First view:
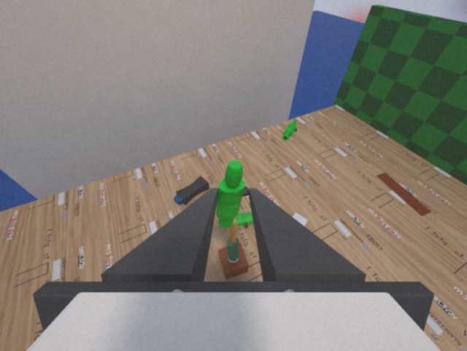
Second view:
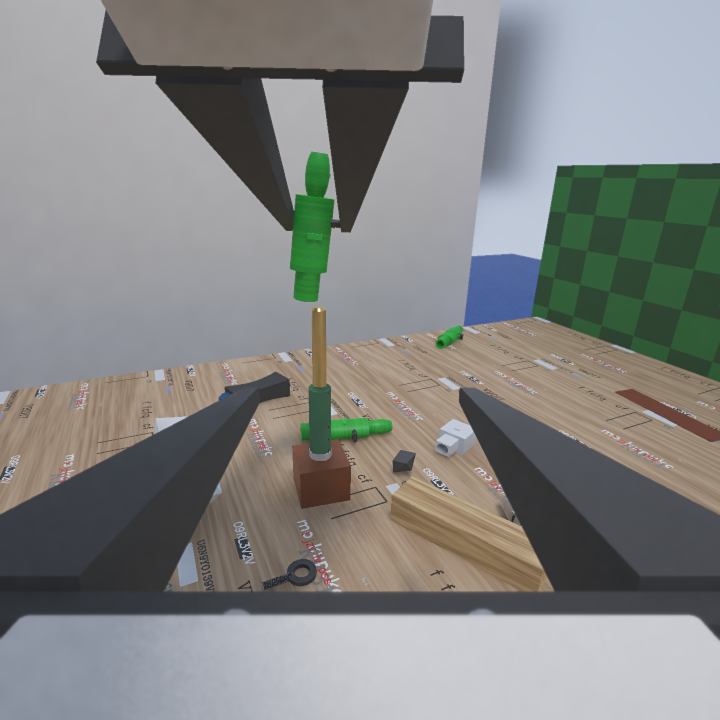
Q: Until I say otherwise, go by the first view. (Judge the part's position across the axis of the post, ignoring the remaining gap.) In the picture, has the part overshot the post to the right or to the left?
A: It has overshot to the left.

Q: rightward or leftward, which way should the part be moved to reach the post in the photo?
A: rightward

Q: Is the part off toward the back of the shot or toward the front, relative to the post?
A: Toward the front

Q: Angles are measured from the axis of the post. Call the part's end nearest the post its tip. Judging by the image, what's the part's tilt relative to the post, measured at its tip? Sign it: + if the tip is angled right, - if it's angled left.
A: -6.6°
